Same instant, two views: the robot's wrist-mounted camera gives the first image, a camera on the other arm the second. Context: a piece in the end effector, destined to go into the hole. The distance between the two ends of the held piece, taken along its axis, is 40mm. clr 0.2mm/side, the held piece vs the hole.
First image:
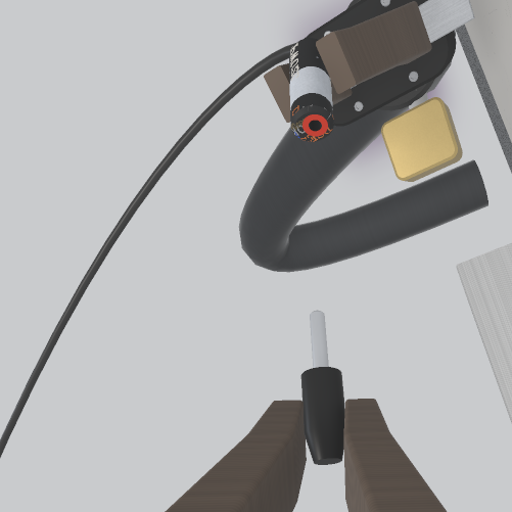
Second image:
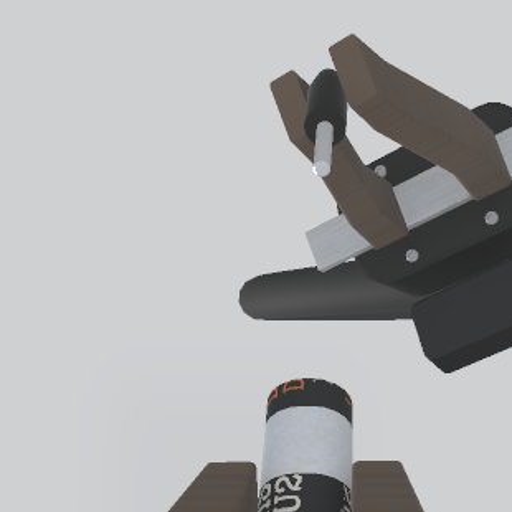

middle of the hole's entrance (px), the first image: (315, 125)
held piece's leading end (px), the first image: (316, 313)
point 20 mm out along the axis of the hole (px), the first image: (317, 171)
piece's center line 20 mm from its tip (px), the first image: (322, 382)
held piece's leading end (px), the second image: (321, 170)
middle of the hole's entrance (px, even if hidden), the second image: (316, 400)
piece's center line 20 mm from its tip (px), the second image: (325, 123)
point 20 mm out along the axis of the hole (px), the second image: (319, 319)
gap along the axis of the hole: 71.6 mm
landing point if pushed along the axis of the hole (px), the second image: (311, 408)
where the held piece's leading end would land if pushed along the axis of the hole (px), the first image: (309, 122)
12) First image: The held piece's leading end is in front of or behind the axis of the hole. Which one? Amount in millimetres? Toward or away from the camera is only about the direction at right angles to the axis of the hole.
1.3 mm in front
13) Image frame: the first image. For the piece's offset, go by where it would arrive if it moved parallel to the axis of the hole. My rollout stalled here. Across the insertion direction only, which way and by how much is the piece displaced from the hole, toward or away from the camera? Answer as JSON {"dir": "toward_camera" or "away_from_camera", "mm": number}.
{"dir": "toward_camera", "mm": 1.3}
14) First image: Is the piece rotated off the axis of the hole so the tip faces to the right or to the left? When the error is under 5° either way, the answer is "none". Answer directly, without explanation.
none
